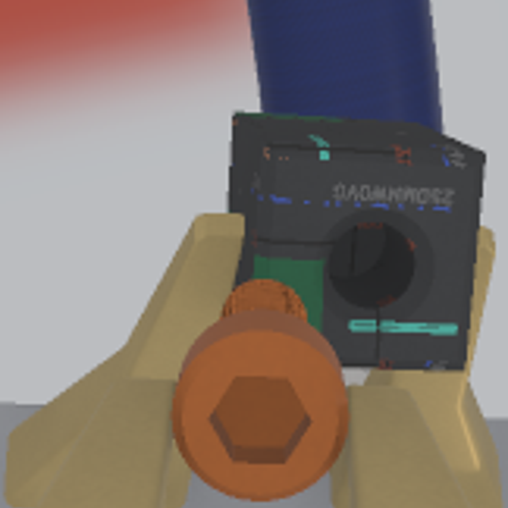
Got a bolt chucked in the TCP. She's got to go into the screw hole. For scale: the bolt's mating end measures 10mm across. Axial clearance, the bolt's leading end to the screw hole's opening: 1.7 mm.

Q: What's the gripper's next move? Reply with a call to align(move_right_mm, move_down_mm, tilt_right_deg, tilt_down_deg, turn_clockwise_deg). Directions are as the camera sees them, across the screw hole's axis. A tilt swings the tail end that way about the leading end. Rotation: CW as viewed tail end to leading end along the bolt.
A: align(13.1, -5.2, 7, 0, 0)
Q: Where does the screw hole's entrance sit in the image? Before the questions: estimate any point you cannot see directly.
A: [374, 268]
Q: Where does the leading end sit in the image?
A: [263, 319]
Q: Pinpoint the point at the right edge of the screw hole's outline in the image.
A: [418, 267]
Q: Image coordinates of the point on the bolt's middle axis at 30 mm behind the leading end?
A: [260, 396]
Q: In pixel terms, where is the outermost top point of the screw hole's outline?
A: [375, 225]
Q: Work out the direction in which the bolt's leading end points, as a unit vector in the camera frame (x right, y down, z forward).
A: [0.00, -0.18, 0.98]
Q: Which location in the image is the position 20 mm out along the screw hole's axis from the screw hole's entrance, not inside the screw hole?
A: [412, 308]
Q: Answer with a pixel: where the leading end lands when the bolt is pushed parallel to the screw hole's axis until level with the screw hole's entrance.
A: [261, 316]
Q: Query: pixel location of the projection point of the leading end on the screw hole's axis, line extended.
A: [377, 271]
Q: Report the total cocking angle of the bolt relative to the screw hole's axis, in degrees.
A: 7°
